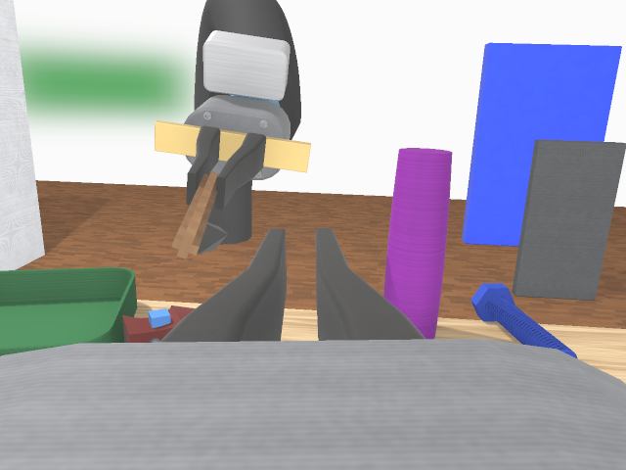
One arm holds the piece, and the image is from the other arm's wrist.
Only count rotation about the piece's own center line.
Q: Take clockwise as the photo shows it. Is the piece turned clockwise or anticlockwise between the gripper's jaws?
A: Clockwise
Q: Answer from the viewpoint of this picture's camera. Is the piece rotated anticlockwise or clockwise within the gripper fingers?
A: Clockwise
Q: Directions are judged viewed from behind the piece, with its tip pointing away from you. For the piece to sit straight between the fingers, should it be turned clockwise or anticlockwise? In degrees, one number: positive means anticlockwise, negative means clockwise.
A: -16
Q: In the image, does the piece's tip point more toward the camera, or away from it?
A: Toward
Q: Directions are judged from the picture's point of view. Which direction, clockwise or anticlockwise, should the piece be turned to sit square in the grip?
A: Anticlockwise
